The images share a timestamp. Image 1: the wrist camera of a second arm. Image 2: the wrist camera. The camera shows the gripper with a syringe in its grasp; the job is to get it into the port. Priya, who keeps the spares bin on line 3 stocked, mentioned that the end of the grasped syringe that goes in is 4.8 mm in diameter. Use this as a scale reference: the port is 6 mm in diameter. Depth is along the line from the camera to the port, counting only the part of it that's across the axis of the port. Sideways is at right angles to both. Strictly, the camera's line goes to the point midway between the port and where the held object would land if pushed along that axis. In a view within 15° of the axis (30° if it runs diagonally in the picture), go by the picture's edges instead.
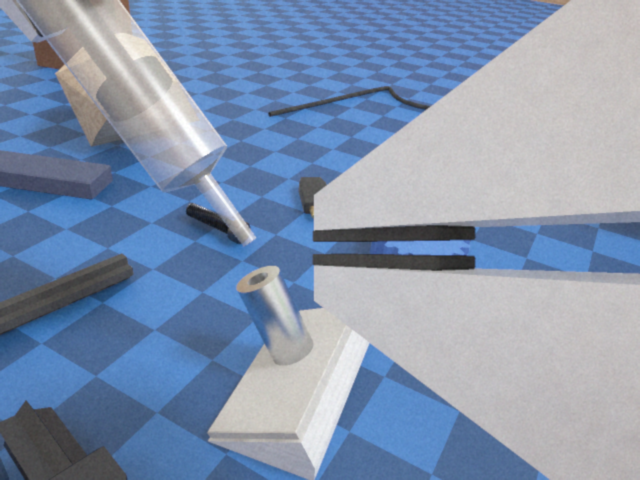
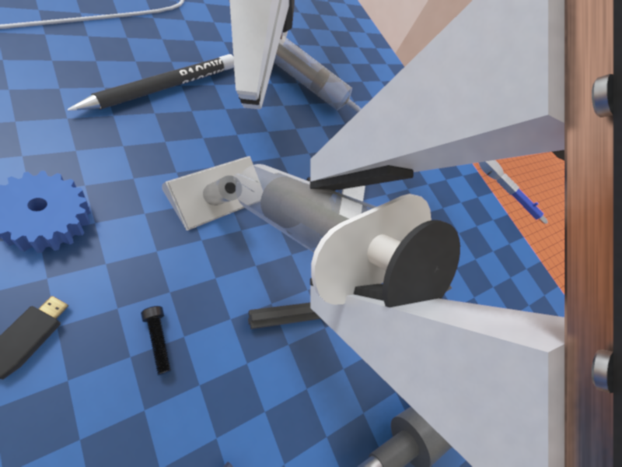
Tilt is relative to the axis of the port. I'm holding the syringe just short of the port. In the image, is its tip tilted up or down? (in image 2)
Up
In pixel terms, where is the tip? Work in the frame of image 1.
[250, 242]
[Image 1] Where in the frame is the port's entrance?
[257, 278]
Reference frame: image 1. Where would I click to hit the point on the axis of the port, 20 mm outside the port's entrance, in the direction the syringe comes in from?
[226, 213]
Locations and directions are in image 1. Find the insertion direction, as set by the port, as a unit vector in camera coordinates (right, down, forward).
[0.36, 0.85, 0.38]
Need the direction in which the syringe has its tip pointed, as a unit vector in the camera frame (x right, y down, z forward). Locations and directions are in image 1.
[0.59, 0.80, 0.10]
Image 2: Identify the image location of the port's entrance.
[230, 187]
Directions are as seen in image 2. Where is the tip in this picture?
[237, 177]
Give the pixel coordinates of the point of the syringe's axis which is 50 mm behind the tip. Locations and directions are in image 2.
[290, 204]
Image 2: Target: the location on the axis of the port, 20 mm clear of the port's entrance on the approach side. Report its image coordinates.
[246, 181]
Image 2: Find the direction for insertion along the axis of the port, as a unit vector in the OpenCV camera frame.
[-0.56, 0.04, 0.82]
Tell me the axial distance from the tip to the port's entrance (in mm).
11.1 mm
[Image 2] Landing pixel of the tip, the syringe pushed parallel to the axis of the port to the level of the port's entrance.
[228, 181]
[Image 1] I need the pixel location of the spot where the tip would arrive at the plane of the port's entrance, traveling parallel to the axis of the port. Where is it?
[267, 278]
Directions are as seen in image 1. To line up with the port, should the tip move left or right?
Left
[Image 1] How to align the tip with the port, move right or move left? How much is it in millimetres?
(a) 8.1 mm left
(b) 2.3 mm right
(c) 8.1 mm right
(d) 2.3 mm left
d
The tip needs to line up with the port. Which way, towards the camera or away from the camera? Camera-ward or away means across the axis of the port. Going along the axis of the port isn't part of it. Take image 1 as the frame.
Away
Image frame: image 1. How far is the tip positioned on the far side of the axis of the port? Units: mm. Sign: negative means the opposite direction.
-2.4
